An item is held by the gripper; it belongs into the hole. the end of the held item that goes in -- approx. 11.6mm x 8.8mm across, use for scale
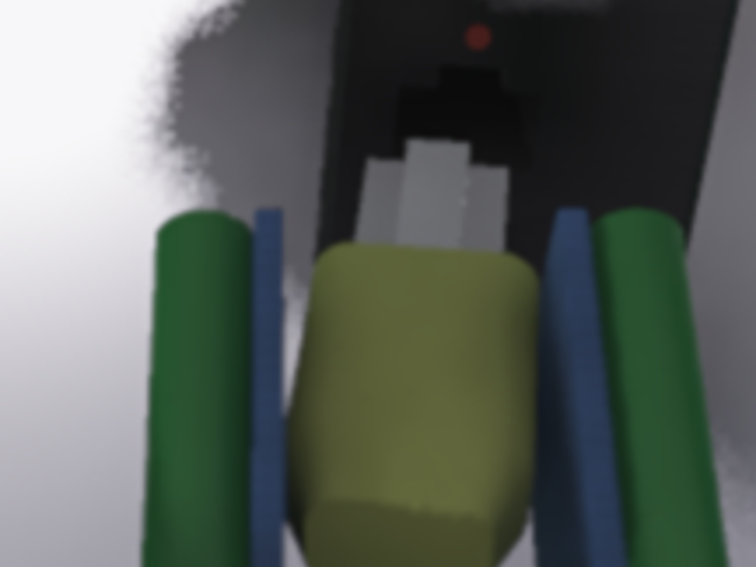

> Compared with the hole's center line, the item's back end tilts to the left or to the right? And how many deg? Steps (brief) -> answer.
Leading end at (436, 194)
30 mm back along its center line: (410, 435)
If it were straight, that would be at (450, 387)
The difference has a component of 45.4 px to the left
At about 14.06 px/mm, that's 45.4 / 14.06 = 3.2 mm
Its back end leans asin(3.2 / 30) = 6° that way, so its leading end points to the right
=> left, 6°

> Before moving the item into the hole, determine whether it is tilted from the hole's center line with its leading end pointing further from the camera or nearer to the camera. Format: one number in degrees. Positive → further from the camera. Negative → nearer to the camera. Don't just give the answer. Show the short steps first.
If it were straight, the item would be seen about 27° from end-on
It's seen about 35° from end-on
Its back end leans 35 - 27 = 8° further from the camera, so its leading end points nearer to the camera
=> -8

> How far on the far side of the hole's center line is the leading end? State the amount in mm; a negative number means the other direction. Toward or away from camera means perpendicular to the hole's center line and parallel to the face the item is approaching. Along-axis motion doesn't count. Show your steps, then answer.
Leading end at (436, 194), hole at (465, 129)
Gap along the axis ≈ 8.4 mm
Pushed straight in, it lands at (433, 151)
Its miss has a component of 19.0 px further from the camera
Scale that way ≈ 10.36 px/mm
Offset = 19.0 / 10.36 = 1.8 mm
=> +1.8

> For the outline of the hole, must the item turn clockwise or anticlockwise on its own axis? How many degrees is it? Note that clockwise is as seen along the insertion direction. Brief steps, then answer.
Across its leading end, its midline runs from (367, 190) to (505, 199)
Matched to the hole, that would run from (367, 186) to (504, 202)
So it's rolled about 4° anticlockwise
=> clockwise, 4°
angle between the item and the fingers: 19°
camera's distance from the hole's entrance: 16.4 cm
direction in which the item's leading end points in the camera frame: [0.13, -0.65, 0.75]
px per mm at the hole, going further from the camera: 10.4
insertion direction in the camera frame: [0.04, -0.53, 0.85]
